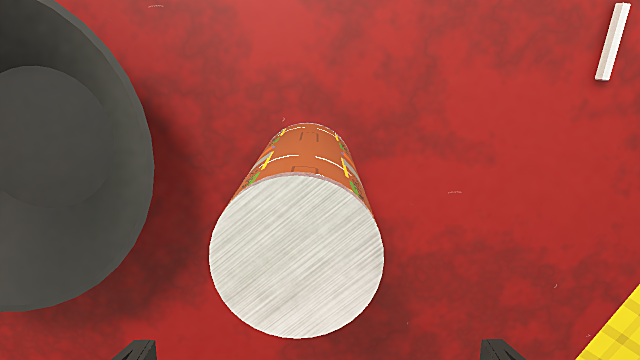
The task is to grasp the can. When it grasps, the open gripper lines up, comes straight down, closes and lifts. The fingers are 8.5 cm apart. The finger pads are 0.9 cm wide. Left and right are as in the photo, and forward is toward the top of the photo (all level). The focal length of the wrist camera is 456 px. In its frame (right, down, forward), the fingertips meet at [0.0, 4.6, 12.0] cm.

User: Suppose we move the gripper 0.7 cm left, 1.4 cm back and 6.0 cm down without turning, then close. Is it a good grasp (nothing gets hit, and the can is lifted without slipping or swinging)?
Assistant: No.

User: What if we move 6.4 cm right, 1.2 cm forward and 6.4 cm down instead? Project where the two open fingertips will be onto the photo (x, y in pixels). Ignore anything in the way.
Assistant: [374, 227] and [590, 227]
